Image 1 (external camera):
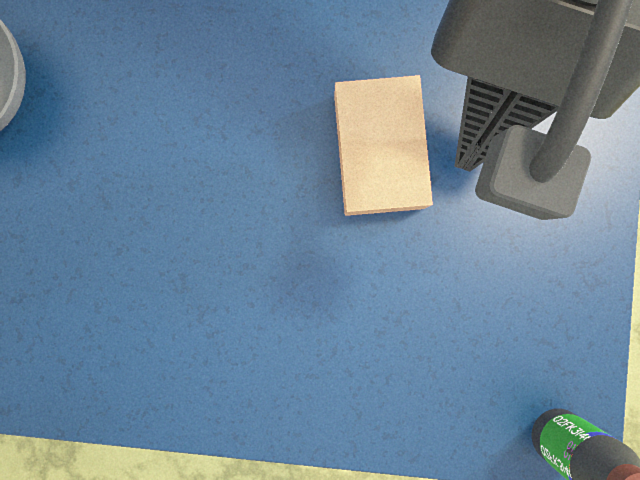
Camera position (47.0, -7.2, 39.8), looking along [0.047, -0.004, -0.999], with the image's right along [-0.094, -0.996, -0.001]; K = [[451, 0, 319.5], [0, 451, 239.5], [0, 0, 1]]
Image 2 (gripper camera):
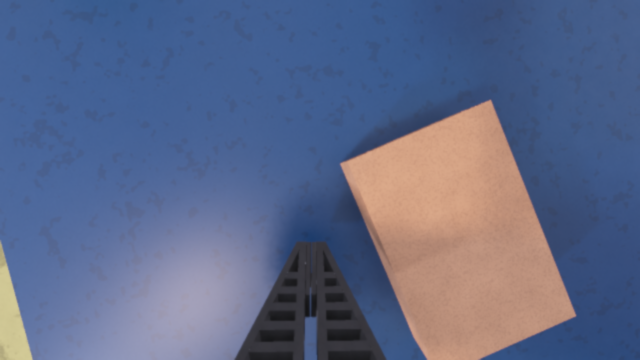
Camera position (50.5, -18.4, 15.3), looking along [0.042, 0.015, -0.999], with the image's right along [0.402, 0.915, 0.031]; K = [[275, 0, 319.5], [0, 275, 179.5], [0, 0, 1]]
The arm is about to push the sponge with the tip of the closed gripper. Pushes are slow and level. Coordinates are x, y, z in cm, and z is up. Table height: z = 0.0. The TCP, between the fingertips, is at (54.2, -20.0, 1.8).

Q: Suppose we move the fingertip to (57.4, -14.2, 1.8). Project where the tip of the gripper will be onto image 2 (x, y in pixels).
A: (442, 263)

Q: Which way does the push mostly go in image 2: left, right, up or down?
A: right

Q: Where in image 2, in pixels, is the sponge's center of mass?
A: (447, 232)

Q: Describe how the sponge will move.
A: It slides, and turns counterclockwise by about 20° (seen from above).
